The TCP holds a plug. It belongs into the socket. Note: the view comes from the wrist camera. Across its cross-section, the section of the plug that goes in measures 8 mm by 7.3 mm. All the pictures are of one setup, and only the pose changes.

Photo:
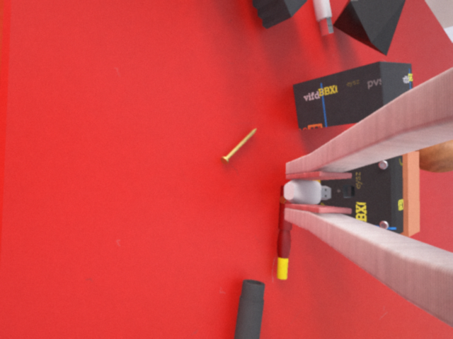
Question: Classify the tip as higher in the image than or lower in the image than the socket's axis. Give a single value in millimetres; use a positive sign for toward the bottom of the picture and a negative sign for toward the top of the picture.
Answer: -1.0
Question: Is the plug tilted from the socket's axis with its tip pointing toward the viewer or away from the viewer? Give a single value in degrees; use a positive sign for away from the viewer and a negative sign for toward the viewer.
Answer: -1.1
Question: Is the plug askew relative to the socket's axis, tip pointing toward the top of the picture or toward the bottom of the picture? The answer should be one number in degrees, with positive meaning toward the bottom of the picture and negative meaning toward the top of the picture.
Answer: 5.6
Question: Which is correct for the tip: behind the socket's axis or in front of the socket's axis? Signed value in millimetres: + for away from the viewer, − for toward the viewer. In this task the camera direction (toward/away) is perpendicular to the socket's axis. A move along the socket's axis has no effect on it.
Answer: 3.7

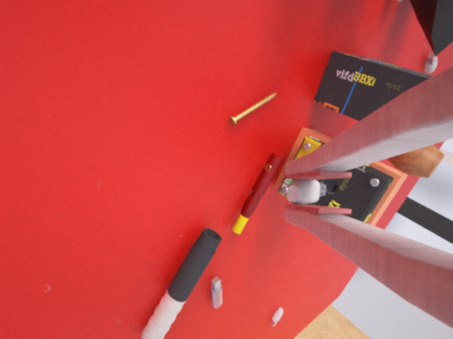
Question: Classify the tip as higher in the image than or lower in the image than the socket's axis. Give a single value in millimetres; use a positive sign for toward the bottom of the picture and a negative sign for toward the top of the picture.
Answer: 0.1
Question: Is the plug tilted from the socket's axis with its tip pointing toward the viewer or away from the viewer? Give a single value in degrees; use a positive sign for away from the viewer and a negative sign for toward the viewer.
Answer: 0.0
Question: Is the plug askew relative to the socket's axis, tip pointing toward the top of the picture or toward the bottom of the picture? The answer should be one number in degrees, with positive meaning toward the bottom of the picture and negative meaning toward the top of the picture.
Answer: 0.0
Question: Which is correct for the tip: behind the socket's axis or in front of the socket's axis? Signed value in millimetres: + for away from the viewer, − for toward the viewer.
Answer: -0.1

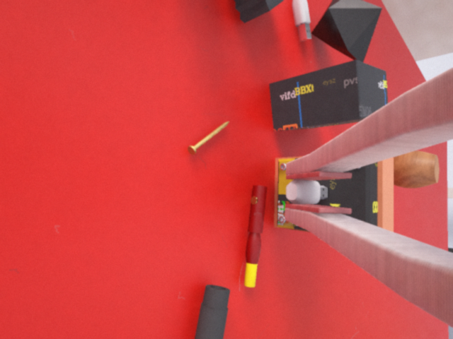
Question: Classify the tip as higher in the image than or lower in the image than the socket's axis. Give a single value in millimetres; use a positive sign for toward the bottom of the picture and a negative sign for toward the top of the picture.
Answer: 0.0
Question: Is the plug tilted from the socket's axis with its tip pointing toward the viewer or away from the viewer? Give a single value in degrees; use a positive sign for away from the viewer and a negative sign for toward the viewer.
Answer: 0.0
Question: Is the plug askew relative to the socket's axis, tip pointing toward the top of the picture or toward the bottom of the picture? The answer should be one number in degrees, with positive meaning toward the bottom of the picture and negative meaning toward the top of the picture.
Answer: 0.0
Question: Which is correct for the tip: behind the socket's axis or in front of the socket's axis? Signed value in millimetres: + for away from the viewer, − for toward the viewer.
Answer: 0.1

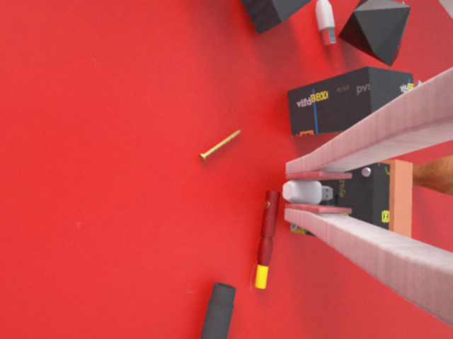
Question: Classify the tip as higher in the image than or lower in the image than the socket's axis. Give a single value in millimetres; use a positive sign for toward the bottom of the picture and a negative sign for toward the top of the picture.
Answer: -3.6
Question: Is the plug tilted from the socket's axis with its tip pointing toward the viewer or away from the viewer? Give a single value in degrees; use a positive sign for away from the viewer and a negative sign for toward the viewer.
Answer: 0.0
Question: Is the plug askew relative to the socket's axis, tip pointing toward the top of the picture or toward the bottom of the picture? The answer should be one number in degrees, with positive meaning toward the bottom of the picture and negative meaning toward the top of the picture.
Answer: 0.4
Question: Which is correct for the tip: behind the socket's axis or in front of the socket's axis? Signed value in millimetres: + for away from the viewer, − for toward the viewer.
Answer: -0.9

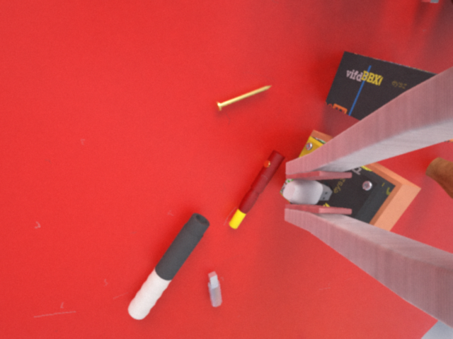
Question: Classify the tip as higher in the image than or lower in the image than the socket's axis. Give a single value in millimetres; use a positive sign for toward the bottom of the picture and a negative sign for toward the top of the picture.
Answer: 2.0
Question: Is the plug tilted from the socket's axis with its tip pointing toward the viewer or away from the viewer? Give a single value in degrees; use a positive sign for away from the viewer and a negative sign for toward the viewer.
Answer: 5.3
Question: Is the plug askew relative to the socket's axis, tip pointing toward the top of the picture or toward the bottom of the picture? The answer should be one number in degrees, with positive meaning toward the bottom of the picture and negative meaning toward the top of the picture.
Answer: -3.2
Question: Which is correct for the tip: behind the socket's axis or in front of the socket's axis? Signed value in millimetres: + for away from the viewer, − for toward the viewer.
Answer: -3.4

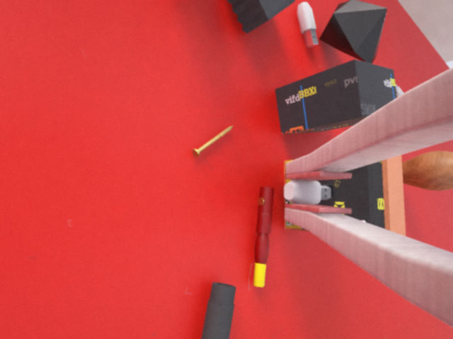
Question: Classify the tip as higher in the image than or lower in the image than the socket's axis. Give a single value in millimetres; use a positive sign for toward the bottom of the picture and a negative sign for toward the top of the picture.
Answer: 1.2
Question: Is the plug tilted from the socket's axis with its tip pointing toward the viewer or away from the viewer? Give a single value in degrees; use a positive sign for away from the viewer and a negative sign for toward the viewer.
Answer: 0.0
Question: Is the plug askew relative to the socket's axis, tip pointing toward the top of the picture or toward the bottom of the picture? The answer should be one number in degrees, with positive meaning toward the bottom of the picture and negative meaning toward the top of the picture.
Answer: 0.0
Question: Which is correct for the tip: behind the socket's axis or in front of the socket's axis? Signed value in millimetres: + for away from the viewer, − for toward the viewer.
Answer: -1.2

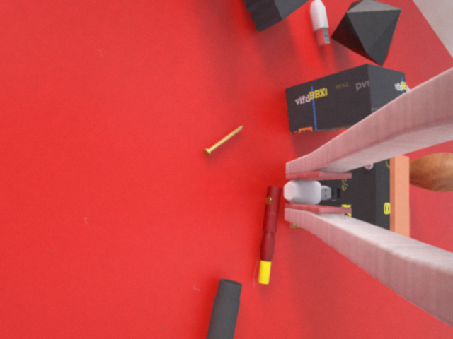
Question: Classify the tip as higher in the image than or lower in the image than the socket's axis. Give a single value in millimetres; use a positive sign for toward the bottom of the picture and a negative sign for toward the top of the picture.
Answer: 0.0
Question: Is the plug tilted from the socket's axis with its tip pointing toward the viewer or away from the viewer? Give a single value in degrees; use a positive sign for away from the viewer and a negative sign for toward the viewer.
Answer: 0.0
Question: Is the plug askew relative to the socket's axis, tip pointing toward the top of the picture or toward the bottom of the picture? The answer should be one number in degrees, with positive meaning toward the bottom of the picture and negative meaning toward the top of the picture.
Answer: 0.0
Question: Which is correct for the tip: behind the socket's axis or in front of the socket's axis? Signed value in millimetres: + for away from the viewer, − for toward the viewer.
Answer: 0.0

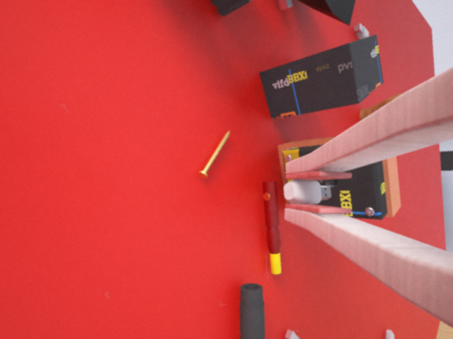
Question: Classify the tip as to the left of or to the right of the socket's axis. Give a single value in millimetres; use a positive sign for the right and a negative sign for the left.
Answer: 2.1
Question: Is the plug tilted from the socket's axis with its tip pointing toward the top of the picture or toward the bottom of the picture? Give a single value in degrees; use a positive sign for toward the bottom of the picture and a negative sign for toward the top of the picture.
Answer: 14.5
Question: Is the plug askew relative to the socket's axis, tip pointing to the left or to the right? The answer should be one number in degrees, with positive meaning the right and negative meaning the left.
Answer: 10.9
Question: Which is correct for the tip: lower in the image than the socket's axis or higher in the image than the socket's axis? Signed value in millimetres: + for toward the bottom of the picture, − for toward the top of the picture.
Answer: 3.8
